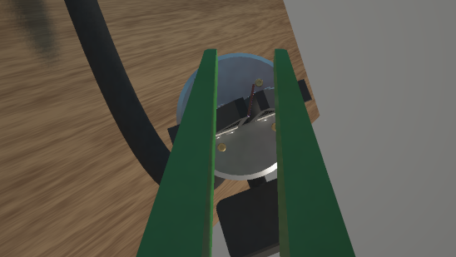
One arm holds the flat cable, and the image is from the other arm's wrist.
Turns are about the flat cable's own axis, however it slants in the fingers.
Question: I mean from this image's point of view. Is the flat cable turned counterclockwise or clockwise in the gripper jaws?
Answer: Clockwise
